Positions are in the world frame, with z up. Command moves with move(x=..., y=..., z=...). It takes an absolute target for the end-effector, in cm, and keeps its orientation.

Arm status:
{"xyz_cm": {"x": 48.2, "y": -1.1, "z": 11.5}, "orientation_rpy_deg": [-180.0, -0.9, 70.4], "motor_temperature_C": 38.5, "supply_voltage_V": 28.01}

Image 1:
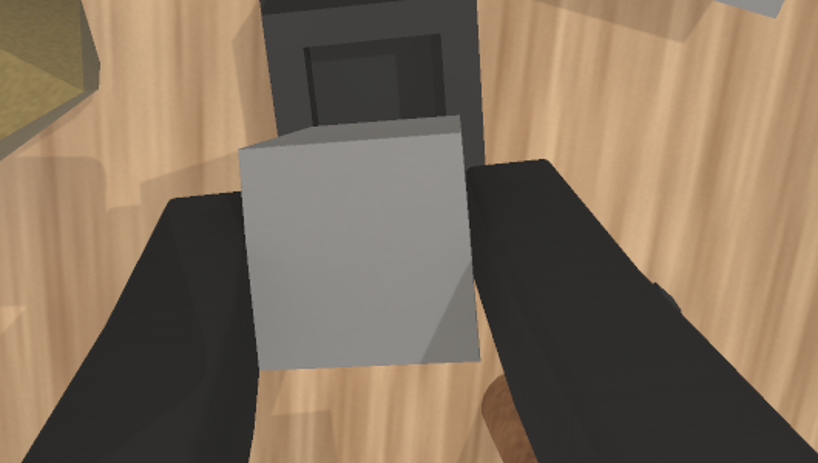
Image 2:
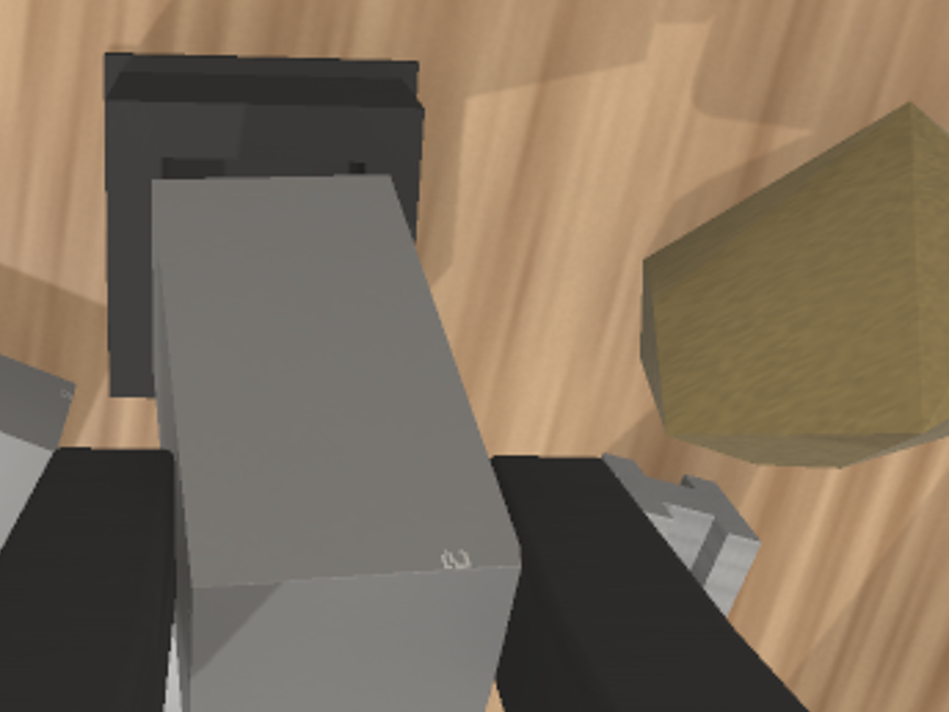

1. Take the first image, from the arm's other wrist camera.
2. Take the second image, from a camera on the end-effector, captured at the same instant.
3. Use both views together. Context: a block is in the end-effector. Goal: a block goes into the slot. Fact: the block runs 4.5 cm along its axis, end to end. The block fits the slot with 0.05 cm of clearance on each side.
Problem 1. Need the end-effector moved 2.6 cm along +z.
move(x=48.2, y=-1.1, z=14.1)
